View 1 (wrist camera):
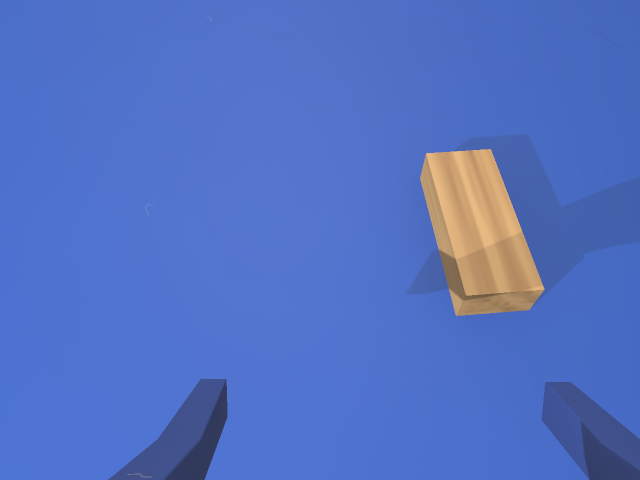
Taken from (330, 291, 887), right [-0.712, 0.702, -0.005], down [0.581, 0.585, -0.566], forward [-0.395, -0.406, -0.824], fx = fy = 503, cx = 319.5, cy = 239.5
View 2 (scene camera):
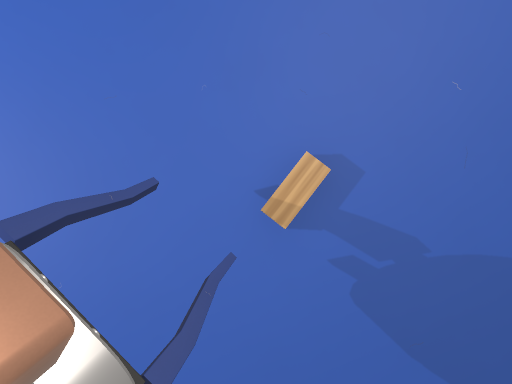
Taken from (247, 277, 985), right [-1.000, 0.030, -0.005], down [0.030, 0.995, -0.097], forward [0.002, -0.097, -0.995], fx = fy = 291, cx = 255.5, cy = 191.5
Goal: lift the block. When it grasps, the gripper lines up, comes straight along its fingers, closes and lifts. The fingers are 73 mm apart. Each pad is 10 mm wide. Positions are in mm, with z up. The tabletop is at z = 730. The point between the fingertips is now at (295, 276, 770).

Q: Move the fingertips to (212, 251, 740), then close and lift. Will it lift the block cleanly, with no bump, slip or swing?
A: Yes.
